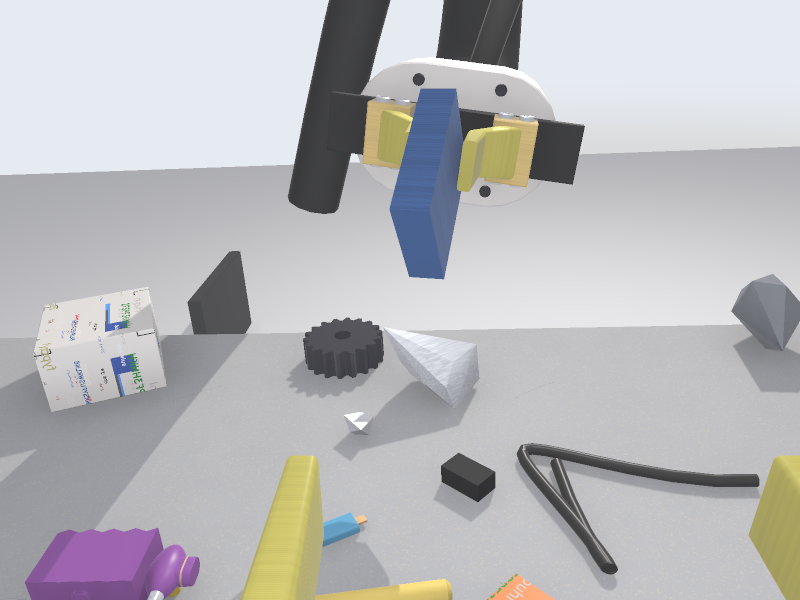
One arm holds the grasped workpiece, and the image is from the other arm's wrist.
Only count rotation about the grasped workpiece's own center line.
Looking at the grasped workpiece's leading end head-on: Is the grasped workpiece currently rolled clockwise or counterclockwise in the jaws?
counterclockwise
